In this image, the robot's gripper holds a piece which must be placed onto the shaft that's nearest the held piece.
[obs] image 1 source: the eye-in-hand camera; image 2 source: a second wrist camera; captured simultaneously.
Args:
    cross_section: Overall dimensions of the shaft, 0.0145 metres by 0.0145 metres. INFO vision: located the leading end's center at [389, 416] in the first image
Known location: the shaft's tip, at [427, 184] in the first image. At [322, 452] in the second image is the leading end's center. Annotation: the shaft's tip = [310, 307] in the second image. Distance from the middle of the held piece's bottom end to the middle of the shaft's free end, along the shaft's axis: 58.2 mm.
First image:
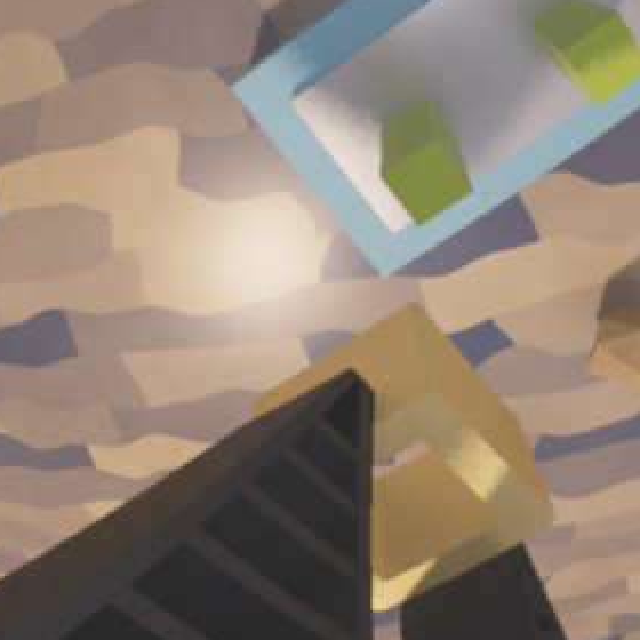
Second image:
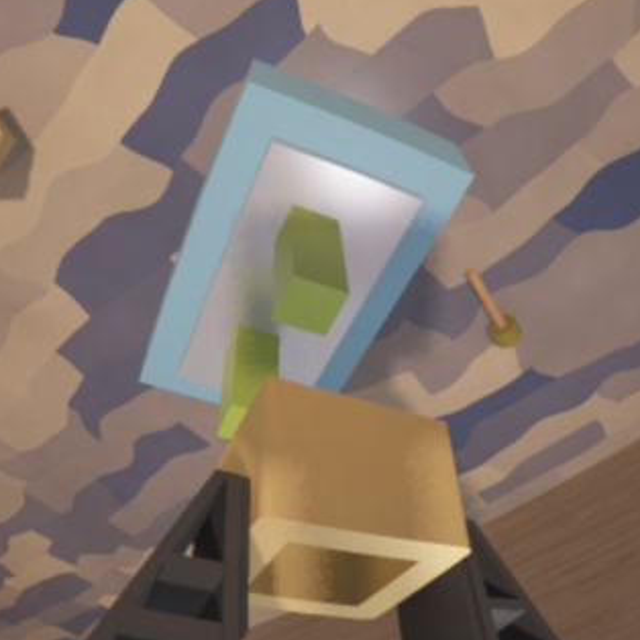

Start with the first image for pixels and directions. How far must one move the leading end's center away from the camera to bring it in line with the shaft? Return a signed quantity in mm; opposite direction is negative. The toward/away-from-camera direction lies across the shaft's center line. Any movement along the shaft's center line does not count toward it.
-13.0
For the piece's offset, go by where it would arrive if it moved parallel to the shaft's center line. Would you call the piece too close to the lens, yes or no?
No
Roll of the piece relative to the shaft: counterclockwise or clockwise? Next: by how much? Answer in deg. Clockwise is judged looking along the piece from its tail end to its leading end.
0°
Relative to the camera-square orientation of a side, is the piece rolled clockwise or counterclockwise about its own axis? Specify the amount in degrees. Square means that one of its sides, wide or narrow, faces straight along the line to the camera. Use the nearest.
31° counterclockwise
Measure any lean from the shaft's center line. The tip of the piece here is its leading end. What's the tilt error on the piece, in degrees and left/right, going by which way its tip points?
4° left
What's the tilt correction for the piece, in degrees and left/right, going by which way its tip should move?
4° right
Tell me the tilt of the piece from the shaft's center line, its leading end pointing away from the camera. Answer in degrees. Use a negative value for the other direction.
3
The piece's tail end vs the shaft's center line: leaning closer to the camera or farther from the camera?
closer
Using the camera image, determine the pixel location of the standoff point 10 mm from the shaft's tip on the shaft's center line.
[429, 203]
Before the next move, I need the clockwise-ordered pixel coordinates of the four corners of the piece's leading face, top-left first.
[249, 400], [414, 297], [522, 423], [369, 510]
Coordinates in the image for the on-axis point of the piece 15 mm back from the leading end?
[398, 485]
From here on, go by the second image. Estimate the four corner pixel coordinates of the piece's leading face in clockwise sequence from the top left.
[267, 372], [450, 421], [363, 510], [208, 478]
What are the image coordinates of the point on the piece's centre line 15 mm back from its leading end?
[325, 538]
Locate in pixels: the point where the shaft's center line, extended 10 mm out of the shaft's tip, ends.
[311, 333]
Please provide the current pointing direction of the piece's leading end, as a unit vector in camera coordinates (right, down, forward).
[-0.06, -0.69, 0.72]
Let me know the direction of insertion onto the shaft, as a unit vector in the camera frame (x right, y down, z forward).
[-0.09, -0.63, 0.77]
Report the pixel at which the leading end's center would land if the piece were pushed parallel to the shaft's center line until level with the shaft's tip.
[309, 252]
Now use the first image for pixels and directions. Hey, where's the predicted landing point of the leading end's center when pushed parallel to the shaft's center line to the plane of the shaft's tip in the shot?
[389, 241]
